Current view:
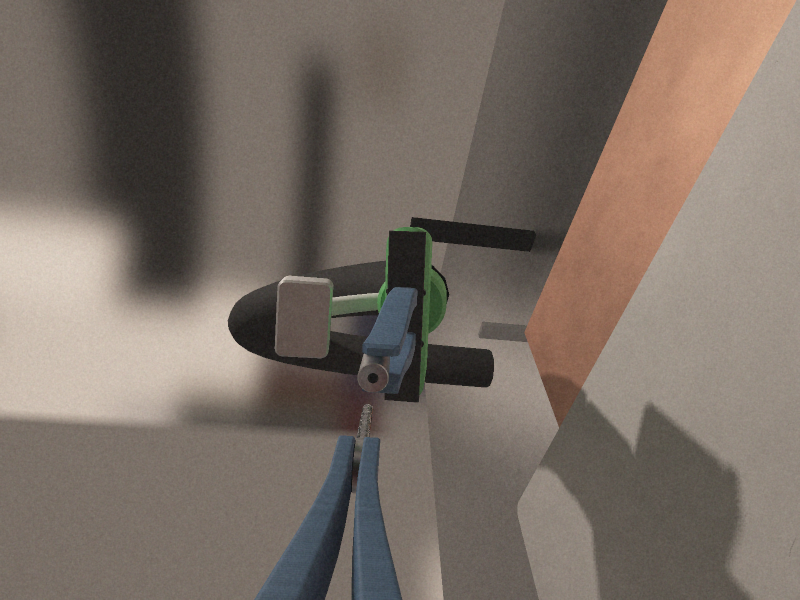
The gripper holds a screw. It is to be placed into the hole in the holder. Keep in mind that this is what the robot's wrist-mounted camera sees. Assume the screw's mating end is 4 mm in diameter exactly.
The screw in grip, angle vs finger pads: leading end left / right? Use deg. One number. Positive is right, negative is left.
0
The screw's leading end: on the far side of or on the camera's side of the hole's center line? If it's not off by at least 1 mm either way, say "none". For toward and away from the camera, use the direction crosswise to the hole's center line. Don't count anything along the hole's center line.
far side
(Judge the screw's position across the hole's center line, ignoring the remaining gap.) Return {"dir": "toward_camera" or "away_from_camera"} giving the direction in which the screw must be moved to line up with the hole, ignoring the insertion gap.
{"dir": "toward_camera"}
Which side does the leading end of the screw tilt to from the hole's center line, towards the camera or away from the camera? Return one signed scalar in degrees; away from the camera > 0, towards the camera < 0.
0
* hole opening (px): (372, 378)
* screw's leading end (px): (367, 408)
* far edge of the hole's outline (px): (372, 383)
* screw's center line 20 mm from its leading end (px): (363, 435)
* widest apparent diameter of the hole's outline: 11 px
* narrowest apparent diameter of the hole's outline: 10 px
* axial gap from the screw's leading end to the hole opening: 13.6 mm
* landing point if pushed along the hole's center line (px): (370, 394)
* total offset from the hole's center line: 6.6 mm
